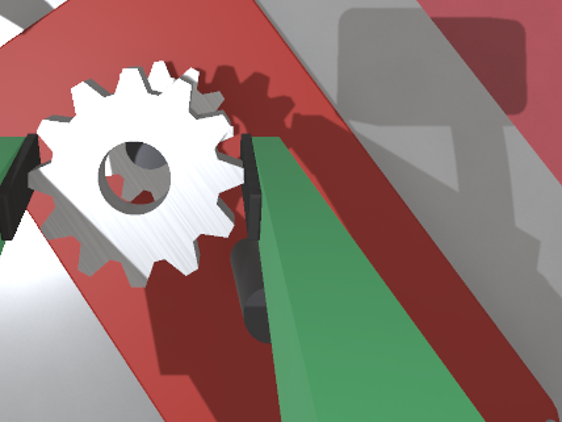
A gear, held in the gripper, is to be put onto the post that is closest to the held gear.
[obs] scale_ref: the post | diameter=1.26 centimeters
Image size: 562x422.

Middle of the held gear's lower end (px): x=139, y=169
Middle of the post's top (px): x=150, y=143
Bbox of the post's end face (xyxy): [125, 117, 176, 169]

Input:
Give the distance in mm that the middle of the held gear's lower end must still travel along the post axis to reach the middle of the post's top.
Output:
Can't tell exactly from nearly end-on: roughly 2 to 17 mm. A look from the side would settle it.
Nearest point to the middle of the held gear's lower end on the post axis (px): x=146, y=146
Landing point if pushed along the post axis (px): x=143, y=164
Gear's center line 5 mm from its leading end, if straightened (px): x=137, y=172

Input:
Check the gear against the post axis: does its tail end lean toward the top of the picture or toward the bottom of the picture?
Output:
Down

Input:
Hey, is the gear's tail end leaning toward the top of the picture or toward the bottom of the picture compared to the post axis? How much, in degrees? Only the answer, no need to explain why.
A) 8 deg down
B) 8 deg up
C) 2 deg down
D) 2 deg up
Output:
A

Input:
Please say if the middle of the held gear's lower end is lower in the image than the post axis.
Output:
Yes

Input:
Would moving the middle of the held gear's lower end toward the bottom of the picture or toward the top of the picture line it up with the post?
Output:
Up
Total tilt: 8 deg
